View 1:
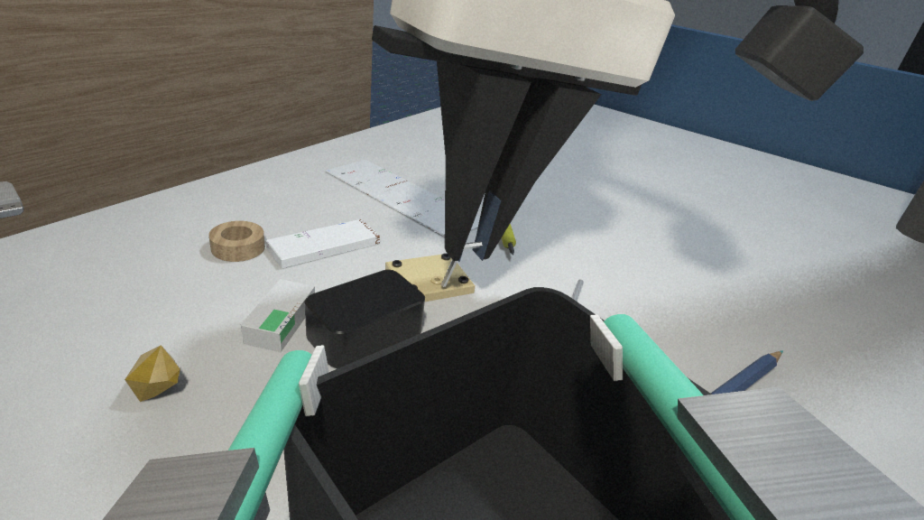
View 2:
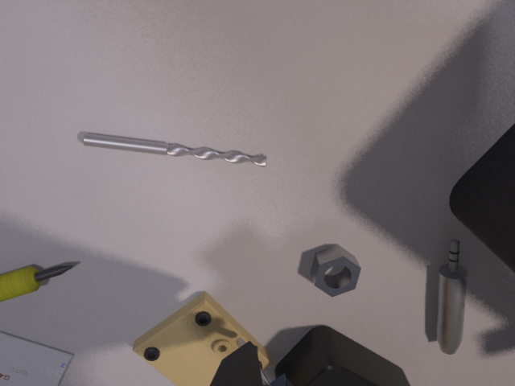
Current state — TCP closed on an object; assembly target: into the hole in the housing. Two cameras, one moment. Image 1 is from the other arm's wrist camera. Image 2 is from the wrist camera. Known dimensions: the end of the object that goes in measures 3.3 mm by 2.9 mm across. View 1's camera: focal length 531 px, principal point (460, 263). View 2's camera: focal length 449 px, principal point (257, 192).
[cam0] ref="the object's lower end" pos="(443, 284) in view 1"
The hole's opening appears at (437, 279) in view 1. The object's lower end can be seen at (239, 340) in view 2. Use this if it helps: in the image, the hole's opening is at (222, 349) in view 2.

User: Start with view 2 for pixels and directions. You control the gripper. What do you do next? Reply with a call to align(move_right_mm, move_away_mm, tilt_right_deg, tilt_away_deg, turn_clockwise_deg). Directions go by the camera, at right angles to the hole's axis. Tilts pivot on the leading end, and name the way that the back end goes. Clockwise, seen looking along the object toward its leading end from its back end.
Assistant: align(-6.9, 5.2, -14, 14, 2)
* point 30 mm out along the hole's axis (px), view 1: (442, 235)
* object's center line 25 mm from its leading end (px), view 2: (260, 375)
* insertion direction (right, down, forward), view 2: [-0.08, -0.41, 0.91]
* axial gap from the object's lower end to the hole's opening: 2 mm
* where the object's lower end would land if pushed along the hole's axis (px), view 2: (239, 337)
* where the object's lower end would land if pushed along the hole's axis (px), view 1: (443, 287)
